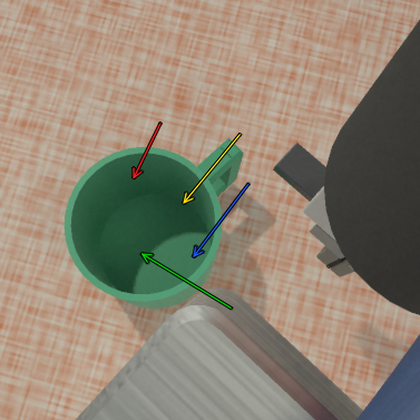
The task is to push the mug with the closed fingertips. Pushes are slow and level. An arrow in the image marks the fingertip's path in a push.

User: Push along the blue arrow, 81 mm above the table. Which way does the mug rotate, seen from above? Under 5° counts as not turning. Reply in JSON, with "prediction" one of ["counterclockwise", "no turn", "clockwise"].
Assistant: {"prediction": "clockwise"}
